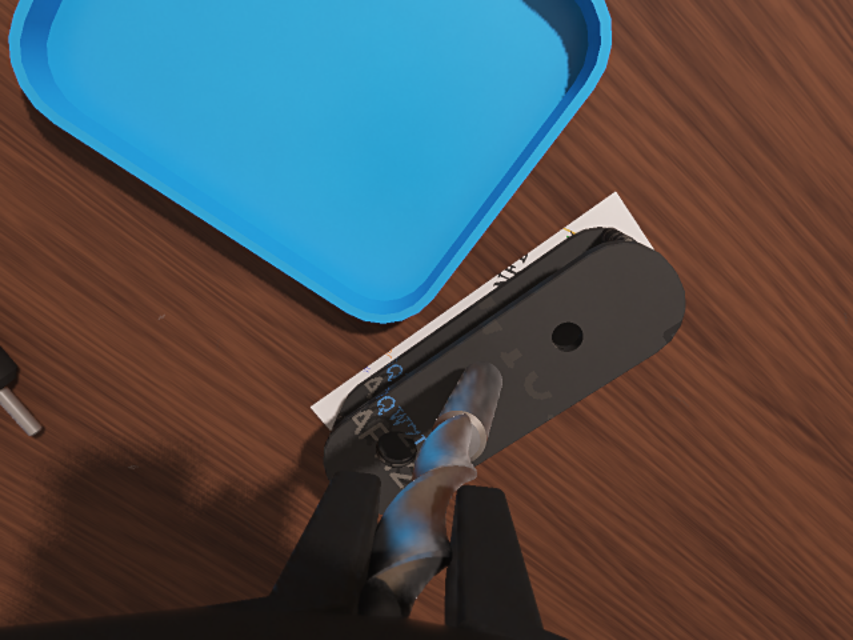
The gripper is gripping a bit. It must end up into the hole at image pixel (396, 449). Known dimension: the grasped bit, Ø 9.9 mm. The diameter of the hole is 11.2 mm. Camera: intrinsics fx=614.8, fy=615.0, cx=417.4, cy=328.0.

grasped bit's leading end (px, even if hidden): (482, 380)
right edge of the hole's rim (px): (416, 451)
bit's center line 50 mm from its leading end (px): (451, 454)
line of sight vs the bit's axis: 15 deg
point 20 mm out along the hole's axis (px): (388, 490)
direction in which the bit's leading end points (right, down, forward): [0.20, -0.16, 0.97]
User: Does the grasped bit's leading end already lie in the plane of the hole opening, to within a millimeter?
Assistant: no
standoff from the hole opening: 8.6 mm
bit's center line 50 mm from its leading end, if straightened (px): (494, 493)
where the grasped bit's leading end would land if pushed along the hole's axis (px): (480, 367)
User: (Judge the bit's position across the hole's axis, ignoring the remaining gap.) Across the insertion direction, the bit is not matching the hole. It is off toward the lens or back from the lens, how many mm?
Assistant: Toward the lens, 25.2 mm.
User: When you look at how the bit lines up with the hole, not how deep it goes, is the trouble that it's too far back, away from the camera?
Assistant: No
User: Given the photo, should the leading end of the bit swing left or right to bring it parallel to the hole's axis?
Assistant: left
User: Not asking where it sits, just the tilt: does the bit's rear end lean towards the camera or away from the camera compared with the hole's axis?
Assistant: towards
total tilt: 11 deg
